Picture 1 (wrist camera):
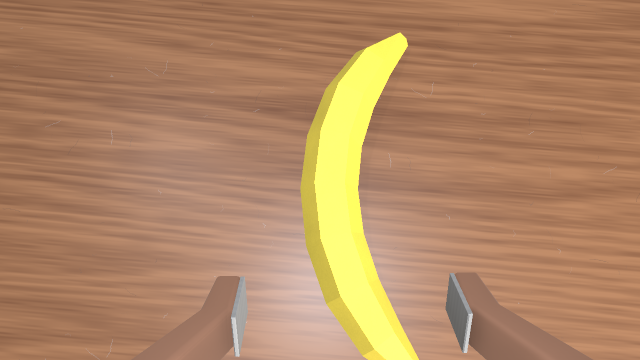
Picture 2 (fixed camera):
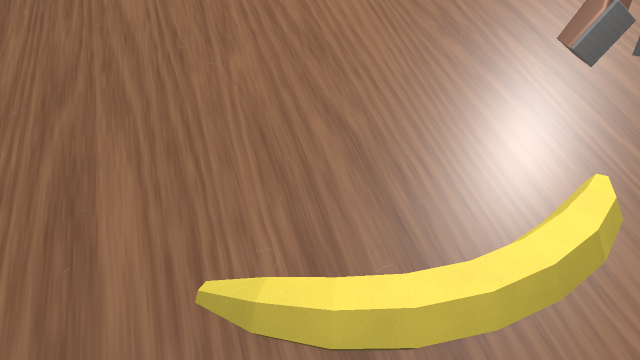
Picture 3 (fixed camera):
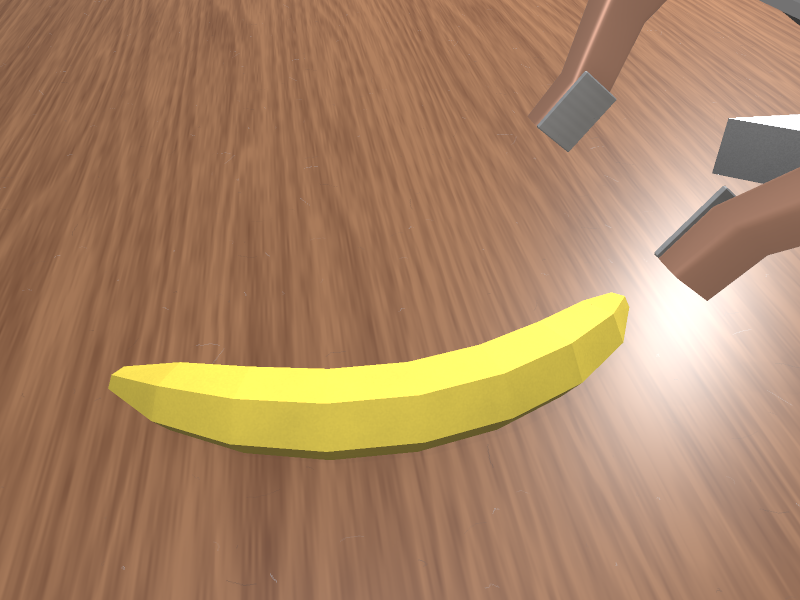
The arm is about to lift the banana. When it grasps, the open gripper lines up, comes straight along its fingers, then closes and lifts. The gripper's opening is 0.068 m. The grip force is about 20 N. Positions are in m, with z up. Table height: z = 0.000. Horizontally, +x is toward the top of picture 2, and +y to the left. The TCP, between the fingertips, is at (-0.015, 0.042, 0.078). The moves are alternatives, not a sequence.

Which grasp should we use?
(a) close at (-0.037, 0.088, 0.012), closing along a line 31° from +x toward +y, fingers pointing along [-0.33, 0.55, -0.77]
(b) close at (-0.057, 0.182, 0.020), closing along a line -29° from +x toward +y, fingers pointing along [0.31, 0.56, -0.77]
(a)

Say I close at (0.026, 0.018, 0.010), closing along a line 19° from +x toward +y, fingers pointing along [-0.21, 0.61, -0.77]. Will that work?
No

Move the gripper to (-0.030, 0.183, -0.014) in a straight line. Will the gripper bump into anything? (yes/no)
yes

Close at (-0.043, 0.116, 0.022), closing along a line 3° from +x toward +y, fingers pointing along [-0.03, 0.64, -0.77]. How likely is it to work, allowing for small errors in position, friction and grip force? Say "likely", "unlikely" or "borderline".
borderline

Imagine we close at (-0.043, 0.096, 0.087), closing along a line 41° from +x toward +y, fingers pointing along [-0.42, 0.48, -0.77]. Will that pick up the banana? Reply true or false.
false

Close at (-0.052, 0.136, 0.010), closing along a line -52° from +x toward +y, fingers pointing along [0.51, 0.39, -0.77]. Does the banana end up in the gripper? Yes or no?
No

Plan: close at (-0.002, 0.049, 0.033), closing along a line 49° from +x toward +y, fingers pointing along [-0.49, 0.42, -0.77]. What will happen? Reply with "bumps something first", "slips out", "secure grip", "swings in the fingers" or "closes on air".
closes on air

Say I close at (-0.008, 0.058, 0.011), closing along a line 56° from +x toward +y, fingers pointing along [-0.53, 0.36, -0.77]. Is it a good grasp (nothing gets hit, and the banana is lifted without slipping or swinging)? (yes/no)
yes

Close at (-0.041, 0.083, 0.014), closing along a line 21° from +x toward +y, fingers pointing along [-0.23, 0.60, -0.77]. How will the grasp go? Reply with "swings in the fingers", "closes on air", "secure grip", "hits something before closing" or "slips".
secure grip
